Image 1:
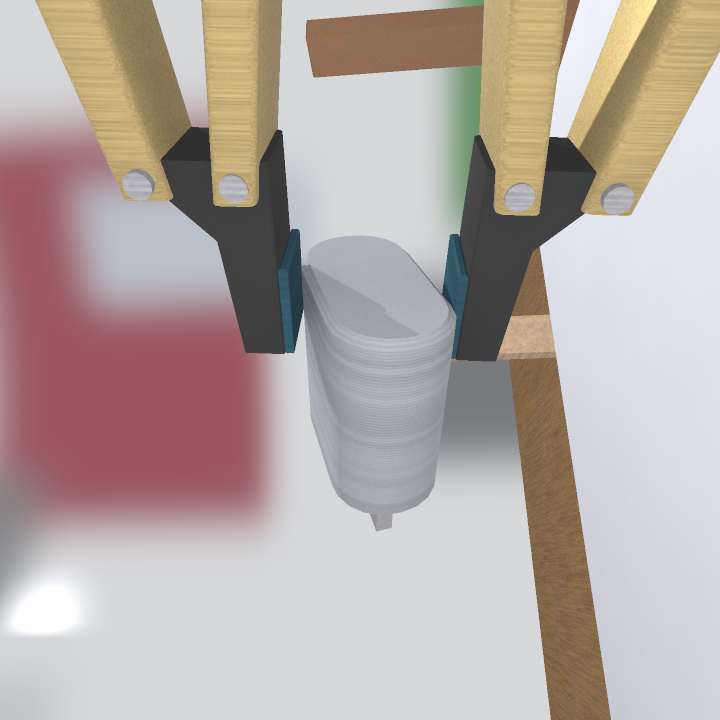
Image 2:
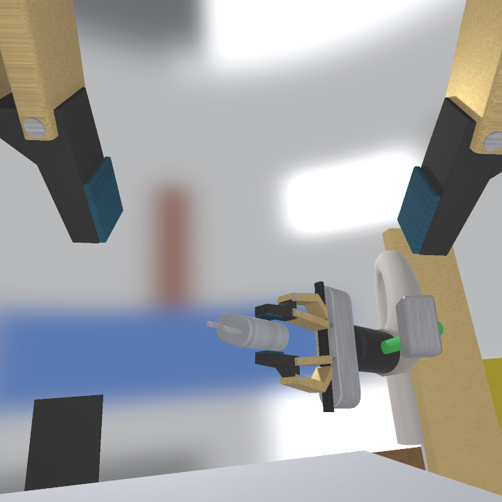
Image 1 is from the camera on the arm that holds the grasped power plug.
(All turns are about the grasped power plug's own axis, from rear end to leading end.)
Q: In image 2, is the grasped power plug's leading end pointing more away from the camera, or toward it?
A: toward

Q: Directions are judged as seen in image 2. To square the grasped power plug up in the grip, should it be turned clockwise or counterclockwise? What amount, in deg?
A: 18° counterclockwise
